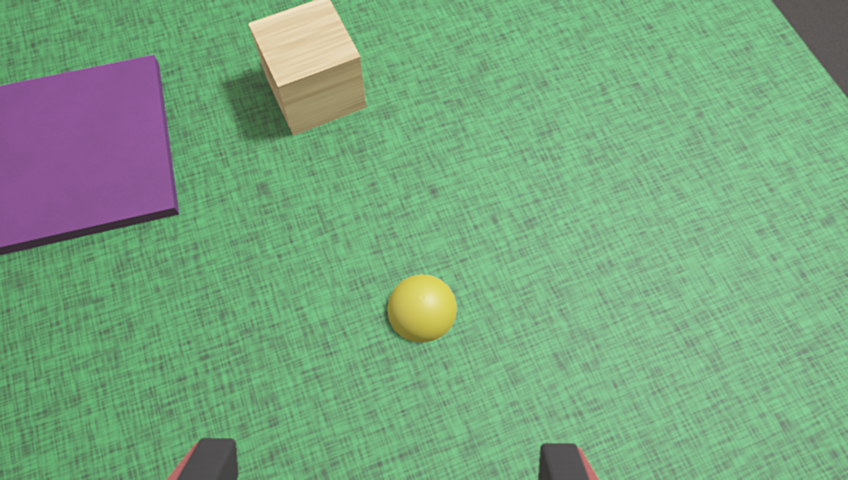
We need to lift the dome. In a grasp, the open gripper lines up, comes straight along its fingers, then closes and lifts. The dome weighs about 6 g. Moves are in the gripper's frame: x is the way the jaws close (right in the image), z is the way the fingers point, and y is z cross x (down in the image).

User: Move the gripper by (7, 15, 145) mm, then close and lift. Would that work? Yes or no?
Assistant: No
